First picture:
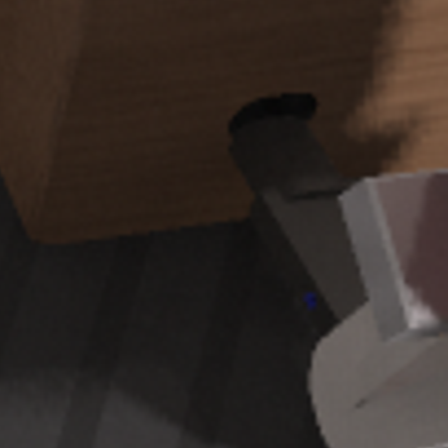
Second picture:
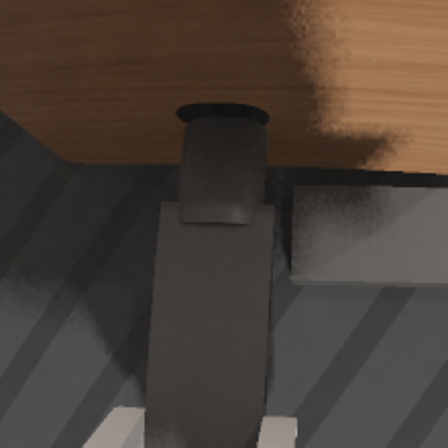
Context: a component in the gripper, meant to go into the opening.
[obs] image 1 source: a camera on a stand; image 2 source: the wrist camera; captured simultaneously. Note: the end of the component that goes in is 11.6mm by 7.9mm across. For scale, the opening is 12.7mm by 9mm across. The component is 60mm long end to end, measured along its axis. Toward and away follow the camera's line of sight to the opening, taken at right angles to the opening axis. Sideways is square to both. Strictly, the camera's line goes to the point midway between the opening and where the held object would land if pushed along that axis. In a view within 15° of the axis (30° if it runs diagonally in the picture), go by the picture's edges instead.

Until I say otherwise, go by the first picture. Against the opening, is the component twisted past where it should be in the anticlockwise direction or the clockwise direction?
clockwise
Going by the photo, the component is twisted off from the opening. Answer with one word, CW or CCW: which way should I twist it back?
CCW
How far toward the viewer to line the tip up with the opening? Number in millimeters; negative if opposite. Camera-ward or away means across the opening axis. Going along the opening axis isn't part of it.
3
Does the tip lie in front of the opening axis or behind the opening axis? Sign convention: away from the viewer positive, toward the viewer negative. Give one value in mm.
3
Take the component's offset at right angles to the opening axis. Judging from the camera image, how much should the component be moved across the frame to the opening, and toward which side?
2 mm toward the right
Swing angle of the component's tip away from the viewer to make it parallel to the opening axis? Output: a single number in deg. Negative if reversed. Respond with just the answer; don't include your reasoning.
-1.6
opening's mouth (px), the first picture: (272,117)
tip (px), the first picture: (267,137)
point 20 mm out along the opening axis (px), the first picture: (335,224)
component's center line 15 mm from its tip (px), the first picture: (315,213)
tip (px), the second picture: (226,128)
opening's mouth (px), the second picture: (222,116)
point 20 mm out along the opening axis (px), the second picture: (209,264)
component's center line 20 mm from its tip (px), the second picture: (215,270)
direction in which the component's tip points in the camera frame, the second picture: [0.05, -0.99, 0.14]
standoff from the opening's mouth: 0 mm
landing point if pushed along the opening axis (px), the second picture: (226,126)
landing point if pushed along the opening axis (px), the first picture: (266,135)
